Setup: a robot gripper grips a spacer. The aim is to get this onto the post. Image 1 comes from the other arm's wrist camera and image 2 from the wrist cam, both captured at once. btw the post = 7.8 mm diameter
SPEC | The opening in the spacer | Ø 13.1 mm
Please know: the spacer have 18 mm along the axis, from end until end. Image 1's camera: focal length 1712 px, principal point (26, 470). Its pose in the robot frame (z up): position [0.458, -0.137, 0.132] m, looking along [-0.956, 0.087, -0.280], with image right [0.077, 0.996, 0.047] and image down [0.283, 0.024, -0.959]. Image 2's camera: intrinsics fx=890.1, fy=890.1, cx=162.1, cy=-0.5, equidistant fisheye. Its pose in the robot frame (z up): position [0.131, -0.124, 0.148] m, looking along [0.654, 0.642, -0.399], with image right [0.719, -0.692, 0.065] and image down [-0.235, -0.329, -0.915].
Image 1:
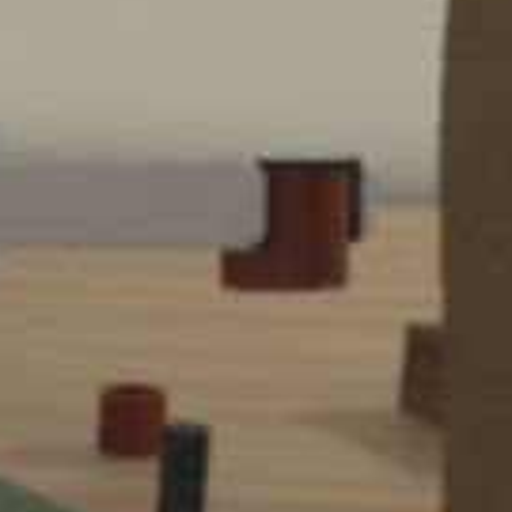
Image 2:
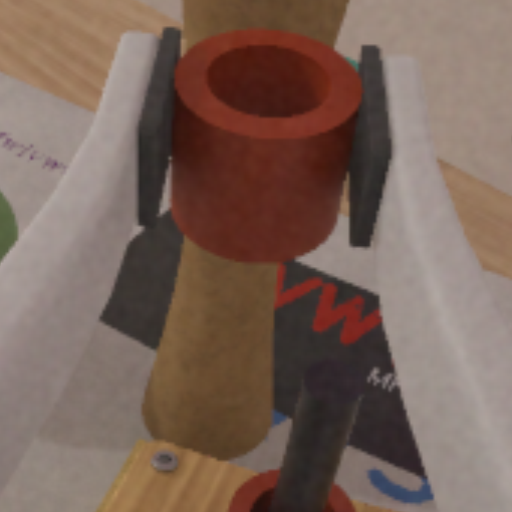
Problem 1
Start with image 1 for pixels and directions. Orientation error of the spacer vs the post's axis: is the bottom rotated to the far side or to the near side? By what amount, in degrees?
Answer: Near side, 6 degrees
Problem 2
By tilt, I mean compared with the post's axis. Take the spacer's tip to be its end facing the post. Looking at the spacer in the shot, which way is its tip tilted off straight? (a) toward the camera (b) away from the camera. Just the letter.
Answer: a
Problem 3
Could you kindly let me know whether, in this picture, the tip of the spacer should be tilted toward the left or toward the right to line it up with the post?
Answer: The tip should be tilted toward the left.
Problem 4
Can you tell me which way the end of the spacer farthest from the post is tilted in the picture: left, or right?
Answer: Left
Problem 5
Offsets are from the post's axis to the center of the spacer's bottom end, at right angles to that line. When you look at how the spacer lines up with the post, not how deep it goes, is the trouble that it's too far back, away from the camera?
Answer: Yes
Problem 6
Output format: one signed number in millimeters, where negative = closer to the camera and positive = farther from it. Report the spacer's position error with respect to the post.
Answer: 6.2
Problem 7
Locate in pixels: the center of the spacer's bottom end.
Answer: (283, 287)
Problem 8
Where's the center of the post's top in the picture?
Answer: (186, 427)
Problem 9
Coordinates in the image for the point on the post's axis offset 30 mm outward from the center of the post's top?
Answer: (201, 236)
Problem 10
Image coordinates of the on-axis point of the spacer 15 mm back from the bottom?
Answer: (284, 189)
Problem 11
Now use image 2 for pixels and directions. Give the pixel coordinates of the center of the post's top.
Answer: (334, 382)
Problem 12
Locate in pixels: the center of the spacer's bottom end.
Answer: (254, 203)
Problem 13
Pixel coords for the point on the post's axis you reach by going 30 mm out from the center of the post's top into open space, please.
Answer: (383, 190)
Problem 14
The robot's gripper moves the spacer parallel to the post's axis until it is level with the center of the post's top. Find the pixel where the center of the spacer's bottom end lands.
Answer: (233, 337)
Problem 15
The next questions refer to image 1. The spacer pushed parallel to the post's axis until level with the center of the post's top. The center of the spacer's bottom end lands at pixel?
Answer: (271, 424)
